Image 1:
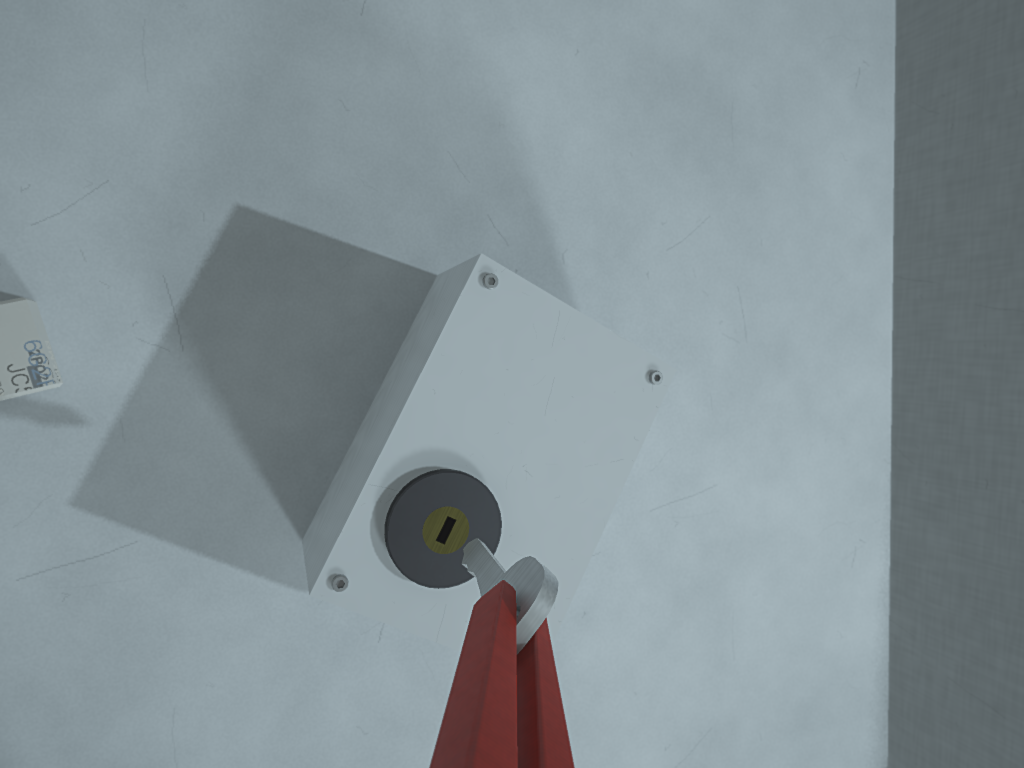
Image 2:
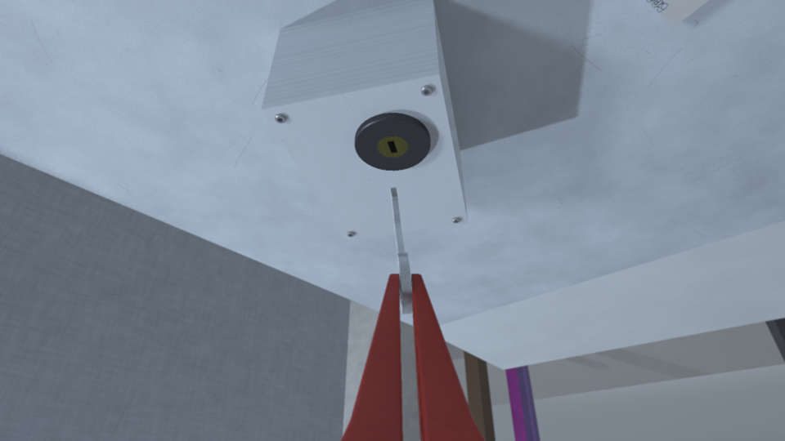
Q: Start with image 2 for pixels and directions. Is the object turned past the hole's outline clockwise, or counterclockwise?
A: clockwise
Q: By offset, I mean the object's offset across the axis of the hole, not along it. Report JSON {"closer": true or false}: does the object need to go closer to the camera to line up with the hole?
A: {"closer": true}
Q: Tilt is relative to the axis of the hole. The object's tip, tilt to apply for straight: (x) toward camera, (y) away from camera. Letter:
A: x
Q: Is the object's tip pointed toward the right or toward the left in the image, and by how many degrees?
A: Toward the left, 5°
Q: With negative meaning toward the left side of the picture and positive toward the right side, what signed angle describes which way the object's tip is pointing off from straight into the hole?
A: -5°
